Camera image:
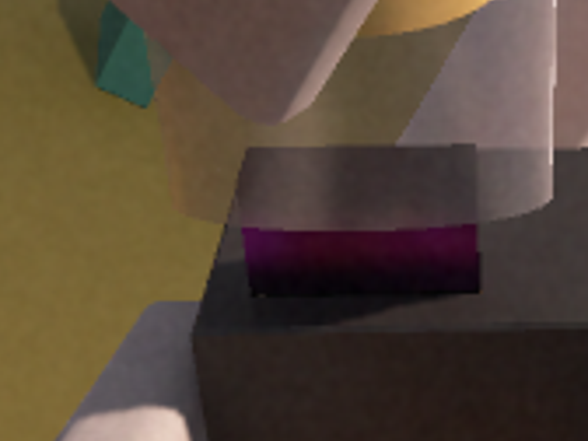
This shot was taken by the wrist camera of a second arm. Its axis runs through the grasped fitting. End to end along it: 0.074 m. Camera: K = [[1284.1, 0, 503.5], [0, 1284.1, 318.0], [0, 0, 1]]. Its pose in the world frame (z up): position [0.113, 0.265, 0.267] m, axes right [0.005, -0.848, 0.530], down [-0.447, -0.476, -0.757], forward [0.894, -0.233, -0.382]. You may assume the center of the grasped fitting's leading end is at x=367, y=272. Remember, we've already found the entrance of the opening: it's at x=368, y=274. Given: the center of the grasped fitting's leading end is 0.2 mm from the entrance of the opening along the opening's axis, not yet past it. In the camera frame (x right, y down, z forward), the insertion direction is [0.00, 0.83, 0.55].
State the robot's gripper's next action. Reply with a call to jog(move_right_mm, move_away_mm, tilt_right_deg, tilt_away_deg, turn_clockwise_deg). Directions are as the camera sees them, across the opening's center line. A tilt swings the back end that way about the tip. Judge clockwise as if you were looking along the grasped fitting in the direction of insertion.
jog(0.1, 0.0, 0, 0, 0)

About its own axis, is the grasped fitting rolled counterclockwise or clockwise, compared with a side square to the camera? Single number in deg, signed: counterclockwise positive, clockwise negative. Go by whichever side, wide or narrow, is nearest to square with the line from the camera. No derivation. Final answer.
-5.4

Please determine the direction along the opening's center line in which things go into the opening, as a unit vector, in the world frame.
[0.12, -0.53, -0.84]
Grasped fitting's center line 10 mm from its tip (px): x=359, y=155
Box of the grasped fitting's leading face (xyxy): [256, 252, 473, 294]
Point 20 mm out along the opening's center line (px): x=351, y=25
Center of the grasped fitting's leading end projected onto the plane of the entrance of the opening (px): x=367, y=274
